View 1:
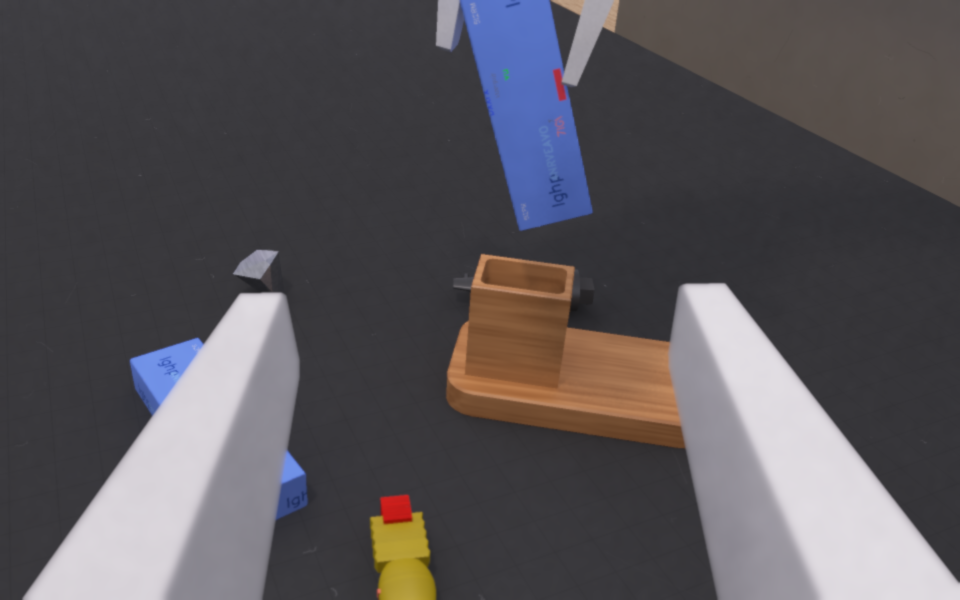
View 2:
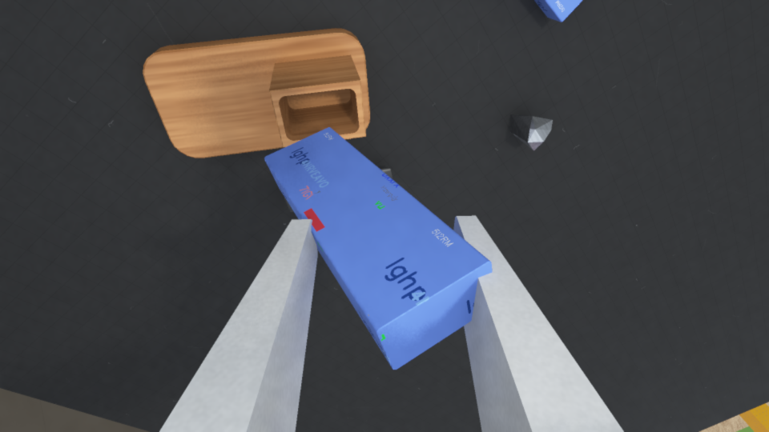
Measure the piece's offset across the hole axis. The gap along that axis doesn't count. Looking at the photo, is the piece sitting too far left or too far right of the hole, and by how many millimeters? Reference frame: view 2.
Too far left, 5.8 mm
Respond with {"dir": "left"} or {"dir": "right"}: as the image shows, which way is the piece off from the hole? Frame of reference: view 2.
{"dir": "left"}
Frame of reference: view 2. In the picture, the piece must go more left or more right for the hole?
More right
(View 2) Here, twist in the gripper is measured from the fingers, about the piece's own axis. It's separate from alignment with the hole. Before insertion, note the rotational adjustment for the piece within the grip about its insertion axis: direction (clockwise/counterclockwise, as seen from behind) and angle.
Clockwise, 14.3°
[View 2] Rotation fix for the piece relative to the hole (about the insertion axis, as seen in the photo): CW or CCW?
CW
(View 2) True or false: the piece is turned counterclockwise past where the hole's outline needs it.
True
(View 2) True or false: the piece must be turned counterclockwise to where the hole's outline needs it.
False
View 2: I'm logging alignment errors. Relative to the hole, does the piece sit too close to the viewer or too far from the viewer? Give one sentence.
It sits too far from the viewer.
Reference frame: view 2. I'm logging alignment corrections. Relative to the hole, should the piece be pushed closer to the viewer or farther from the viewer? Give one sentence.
It should be pushed closer to the viewer.
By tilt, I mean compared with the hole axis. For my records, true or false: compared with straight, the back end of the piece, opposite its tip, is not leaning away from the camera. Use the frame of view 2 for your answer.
True
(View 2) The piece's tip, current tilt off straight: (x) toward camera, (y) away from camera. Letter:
y
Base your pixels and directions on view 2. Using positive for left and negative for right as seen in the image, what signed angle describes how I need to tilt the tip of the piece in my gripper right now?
-17.8°
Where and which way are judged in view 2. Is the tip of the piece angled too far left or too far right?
Too far left
